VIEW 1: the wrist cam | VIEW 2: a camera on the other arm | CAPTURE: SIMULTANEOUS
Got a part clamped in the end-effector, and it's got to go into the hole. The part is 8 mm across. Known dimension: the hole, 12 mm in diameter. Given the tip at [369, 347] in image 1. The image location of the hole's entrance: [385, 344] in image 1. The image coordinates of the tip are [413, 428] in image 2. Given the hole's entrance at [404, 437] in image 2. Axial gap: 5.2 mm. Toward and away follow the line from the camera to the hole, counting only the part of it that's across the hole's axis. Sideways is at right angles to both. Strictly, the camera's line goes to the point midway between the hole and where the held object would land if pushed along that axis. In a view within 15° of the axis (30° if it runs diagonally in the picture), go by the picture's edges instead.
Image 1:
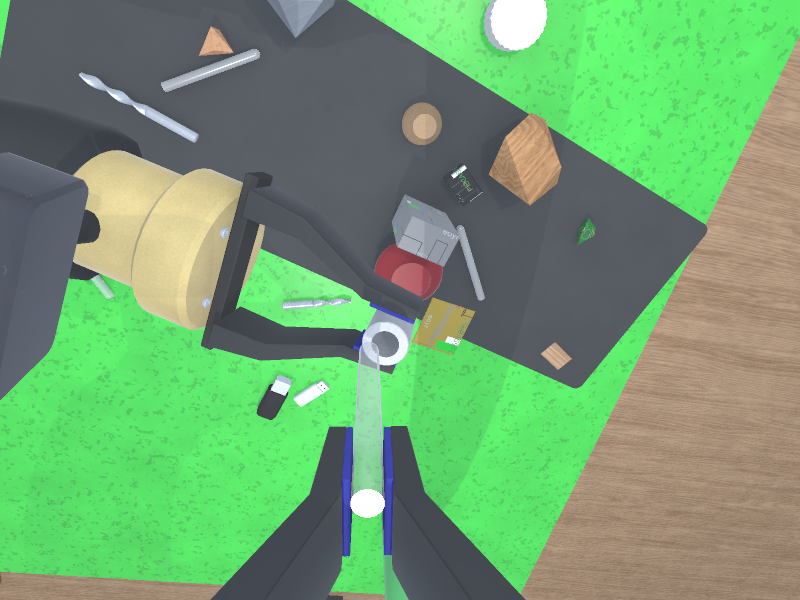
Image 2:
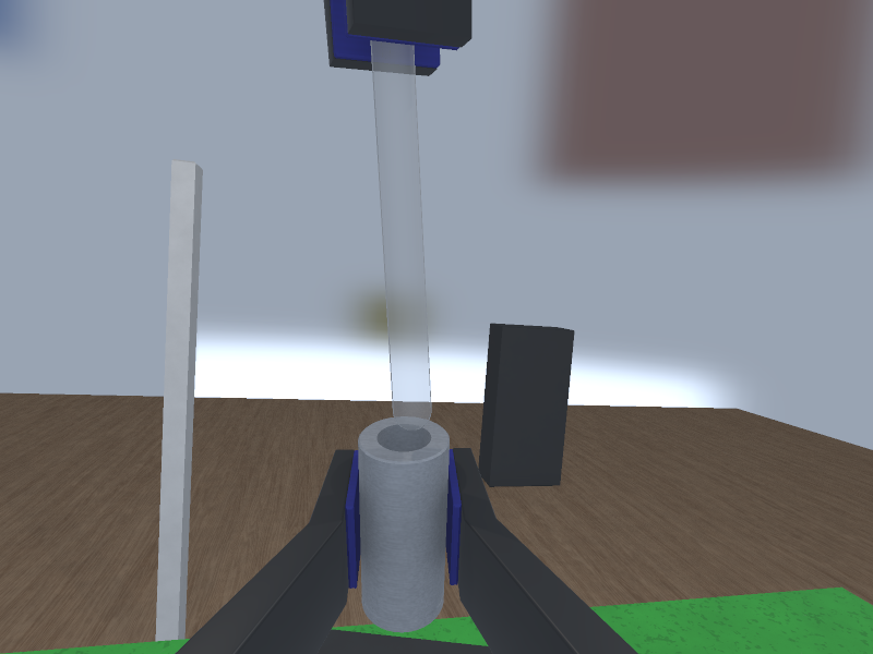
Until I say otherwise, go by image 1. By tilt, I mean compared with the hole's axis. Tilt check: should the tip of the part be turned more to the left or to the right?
right
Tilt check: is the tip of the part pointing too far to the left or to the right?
left
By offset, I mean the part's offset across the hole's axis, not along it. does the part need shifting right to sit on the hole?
yes
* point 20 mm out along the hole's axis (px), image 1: [377, 364]
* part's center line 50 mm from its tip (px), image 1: [368, 411]
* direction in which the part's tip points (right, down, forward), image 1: [-0.06, -0.31, 0.95]
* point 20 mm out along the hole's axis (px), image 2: [404, 352]
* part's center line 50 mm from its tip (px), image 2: [399, 181]
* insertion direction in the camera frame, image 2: [-0.03, 0.95, 0.30]
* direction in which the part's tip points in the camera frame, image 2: [0.05, 0.99, 0.15]
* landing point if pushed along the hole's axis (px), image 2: [412, 450]
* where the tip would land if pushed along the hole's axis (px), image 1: [371, 342]
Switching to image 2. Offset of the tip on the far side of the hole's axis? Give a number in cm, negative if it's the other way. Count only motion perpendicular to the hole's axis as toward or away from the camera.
-0.57
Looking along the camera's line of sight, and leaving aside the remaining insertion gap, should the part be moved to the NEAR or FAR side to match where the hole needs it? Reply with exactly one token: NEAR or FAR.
FAR
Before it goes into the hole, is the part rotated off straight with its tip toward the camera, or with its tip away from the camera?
It's rotated with its tip toward the camera.
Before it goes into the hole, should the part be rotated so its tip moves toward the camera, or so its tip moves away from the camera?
It should be rotated so its tip moves away from the camera.
